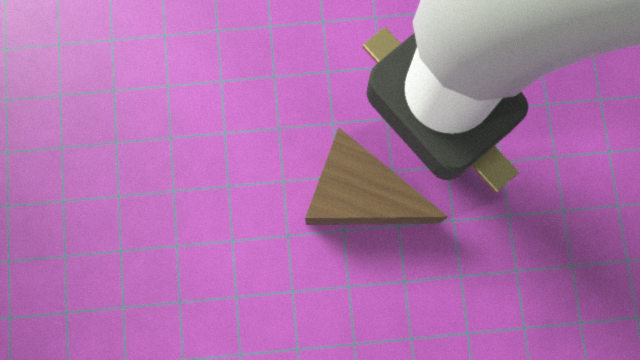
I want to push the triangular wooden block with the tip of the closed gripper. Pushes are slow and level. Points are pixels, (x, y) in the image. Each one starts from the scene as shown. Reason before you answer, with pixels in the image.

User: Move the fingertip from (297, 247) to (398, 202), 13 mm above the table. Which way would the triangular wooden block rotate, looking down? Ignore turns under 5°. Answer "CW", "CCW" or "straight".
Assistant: Center of mass: (362, 191)
Looking along the push, its line passes 15 mm right of the center of mass.
Pushing on the right turns it counterclockwise.
Answer: CCW

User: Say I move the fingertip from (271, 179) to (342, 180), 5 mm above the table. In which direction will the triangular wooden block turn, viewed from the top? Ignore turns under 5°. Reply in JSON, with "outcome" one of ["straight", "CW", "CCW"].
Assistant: Center of mass: (362, 191)
Looking along the push, its line passes 8 mm left of the center of mass.
Pushing on the left turns it clockwise.
Answer: {"outcome": "CW"}

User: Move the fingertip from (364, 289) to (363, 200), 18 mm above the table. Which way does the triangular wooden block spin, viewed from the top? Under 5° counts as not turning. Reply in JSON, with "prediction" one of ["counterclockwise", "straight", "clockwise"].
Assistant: Center of mass: (362, 191)
The line of the push goes through the center of mass.
That leaves almost no lever to turn it.
Answer: {"prediction": "straight"}
